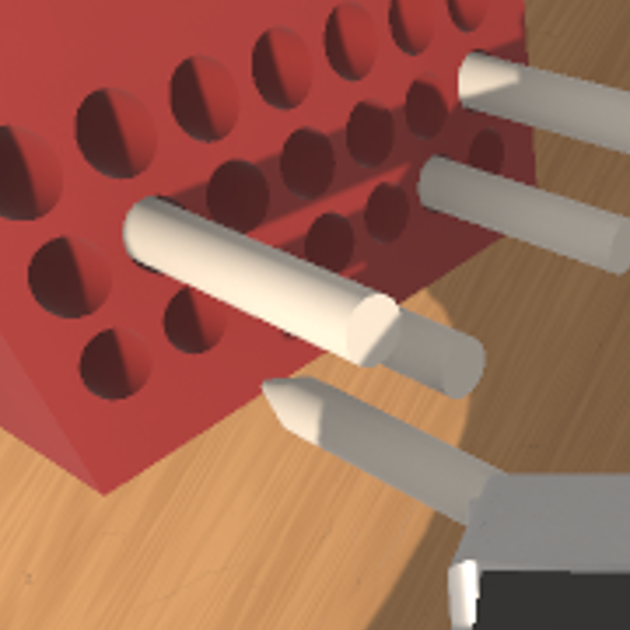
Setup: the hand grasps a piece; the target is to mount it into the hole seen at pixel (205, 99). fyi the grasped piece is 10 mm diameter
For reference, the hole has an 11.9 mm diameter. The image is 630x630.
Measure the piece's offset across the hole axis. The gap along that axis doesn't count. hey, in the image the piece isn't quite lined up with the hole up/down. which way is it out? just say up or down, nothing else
down
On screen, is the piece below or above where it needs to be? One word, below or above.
below
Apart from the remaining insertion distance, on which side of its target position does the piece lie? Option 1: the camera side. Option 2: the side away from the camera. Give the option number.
2
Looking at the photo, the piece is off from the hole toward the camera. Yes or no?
No
